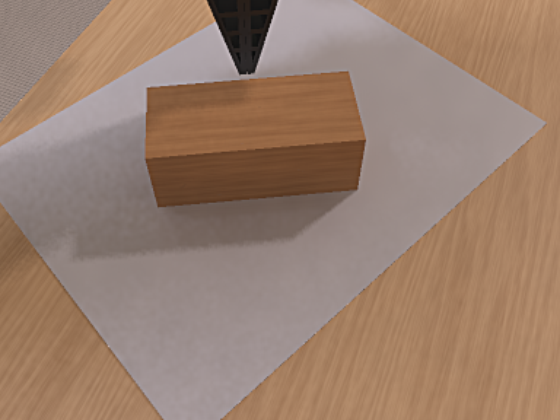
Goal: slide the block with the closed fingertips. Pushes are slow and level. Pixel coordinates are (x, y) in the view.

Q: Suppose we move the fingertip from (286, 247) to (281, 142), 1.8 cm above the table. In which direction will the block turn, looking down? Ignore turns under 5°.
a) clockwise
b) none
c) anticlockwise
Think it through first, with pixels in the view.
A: In the view, it goes mostly up.
The center of mass is at (253, 139).
The push's line passes right of the center of mass.
Pushing up, right of the center of mass, turns it counterclockwise.
Answer: c
